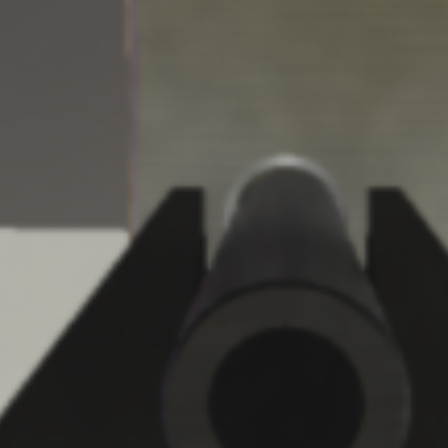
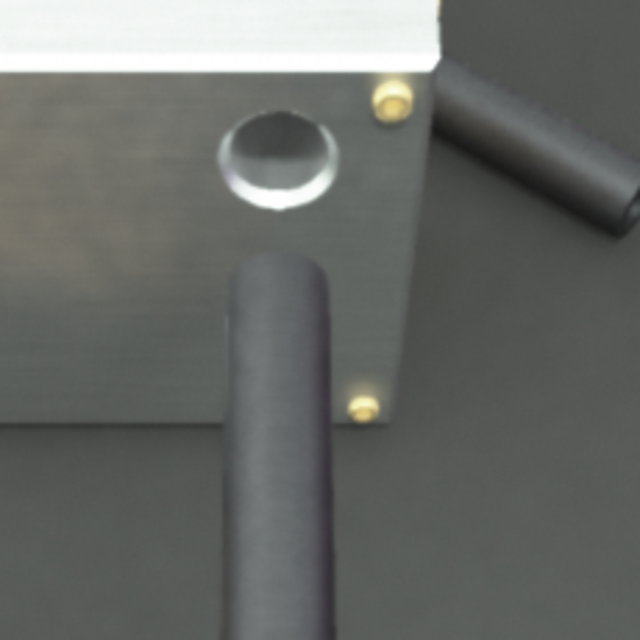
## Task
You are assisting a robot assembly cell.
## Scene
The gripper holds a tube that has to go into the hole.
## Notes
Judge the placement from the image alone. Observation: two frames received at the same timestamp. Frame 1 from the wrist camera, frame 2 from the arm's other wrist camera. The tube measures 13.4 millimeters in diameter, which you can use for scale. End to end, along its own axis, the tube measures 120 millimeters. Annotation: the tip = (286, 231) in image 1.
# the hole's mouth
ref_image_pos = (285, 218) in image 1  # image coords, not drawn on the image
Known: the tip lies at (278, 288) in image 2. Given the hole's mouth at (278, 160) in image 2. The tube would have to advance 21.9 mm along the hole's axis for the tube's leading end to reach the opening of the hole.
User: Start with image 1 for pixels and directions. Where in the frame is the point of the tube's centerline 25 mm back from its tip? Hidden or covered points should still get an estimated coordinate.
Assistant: (286, 249)
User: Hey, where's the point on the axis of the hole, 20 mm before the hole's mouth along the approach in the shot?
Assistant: (285, 230)
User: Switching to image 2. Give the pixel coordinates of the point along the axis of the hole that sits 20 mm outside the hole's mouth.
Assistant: (278, 277)
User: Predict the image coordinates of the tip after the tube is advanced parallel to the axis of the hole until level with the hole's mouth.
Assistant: (278, 160)
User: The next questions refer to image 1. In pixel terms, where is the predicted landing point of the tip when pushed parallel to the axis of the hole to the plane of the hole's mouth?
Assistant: (286, 218)
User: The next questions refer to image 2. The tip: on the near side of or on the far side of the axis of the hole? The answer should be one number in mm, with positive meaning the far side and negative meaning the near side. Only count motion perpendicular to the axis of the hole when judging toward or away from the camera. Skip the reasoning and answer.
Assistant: 0
